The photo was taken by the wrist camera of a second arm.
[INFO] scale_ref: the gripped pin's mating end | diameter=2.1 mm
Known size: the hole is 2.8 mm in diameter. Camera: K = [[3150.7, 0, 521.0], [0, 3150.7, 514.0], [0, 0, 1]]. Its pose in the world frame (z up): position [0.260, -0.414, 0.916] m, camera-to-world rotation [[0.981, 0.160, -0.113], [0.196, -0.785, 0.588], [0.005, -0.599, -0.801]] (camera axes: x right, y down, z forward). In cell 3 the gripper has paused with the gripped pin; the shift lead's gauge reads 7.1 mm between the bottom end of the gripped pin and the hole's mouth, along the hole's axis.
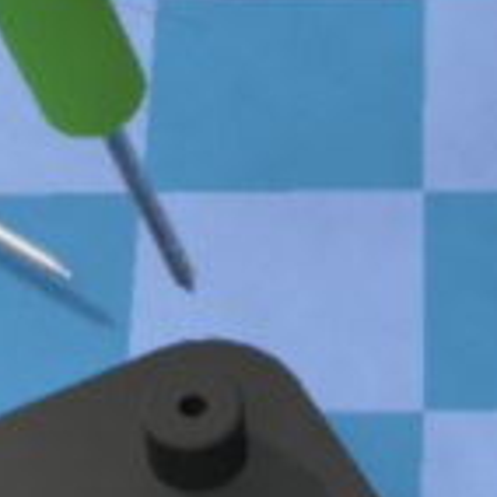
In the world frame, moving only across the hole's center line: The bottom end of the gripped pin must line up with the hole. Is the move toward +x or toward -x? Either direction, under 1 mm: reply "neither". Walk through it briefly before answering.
Move to the right ≈ -1.2 mm, along [0.94, 0.35, 0.00]
Move away from the viewer ≈ -7.5 mm, along [-0.35, 0.94, 0.00]
x: -1.2 × 0.94 + -7.5 × -0.35 = 1.5 mm
Answer: +x
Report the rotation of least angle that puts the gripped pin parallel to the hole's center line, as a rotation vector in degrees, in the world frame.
[-15, 5, 0]
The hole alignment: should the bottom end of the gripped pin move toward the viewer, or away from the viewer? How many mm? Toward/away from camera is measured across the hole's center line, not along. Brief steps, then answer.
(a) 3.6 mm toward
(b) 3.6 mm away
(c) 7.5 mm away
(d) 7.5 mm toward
Tip at (191, 291), hole at (192, 405)
Gap along the axis ≈ 7.1 mm
Pushed straight in, it lands at (197, 342)
Its miss has a component of 62.8 px away from the viewer
Scale that way ≈ 8.32 px/mm
Offset = 62.8 / 8.32 = 7.5 mm
Answer: d
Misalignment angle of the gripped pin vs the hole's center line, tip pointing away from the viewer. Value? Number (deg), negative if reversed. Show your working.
Tip at (191, 291)
30 mm back along its center line: (110, 127)
If it were straight, that would be at (163, 57)
The difference has a component of 53.7 px toward the viewer
At about 8.59 px/mm, that's 53.7 / 8.59 = 6.3 mm
Its top leans asin(6.3 / 30) = 12° that way, so its tip points away from the viewer
Answer: 12
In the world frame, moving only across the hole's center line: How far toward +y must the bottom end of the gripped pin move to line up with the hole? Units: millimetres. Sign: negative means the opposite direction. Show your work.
Move to the right ≈ -1.2 mm, along [0.94, 0.35, 0.00]
Move away from the viewer ≈ -7.5 mm, along [-0.35, 0.94, 0.00]
y: -1.2 × 0.35 + -7.5 × 0.94 = -7.5 mm
Answer: -7.5
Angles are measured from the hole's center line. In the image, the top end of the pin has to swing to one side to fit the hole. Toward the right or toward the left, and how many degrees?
Toward the right, 10°
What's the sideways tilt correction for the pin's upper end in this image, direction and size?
Right, 10°
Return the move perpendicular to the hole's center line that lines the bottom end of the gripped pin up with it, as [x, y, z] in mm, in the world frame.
[1.5, -7.5, 0.0]
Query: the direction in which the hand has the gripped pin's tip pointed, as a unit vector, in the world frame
[0.09, 0.25, -0.96]
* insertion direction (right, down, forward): [-0.01, 0.60, 0.80]
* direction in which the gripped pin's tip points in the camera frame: [0.13, 0.39, 0.91]
